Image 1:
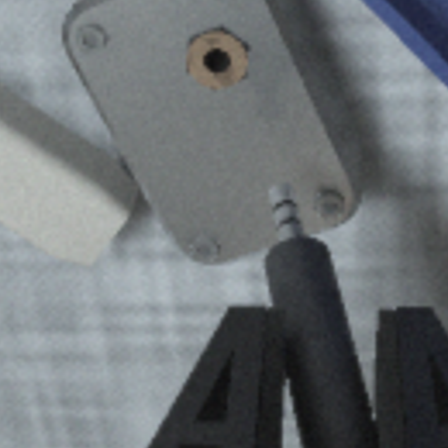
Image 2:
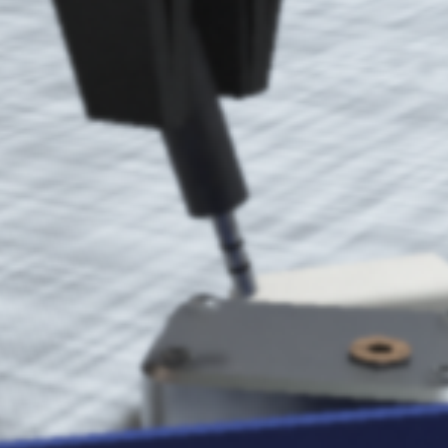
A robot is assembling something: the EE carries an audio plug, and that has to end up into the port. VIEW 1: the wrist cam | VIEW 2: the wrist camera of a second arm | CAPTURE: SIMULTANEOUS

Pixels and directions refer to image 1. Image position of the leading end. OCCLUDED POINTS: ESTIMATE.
(280, 188)

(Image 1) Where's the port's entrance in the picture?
(216, 60)

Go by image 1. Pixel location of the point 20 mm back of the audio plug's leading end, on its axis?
(305, 293)

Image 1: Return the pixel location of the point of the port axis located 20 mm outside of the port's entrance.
(200, 125)

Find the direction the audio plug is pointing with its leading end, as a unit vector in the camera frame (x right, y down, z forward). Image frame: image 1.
[-0.18, -0.59, 0.79]

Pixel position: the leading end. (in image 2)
(248, 295)

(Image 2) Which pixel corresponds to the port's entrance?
(380, 349)

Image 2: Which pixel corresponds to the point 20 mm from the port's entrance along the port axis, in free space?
(385, 212)

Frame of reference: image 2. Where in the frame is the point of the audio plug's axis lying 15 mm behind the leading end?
(216, 197)

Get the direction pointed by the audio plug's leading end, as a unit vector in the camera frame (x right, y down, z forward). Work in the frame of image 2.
[0.27, 0.83, 0.49]

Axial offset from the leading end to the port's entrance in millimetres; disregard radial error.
7.5 mm

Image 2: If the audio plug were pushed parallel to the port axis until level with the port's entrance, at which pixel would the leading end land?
(248, 345)

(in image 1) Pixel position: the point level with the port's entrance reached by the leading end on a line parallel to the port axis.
(283, 162)

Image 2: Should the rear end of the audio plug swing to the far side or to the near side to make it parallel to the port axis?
far side

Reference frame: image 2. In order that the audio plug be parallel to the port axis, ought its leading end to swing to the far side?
no

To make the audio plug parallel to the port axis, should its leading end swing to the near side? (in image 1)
no
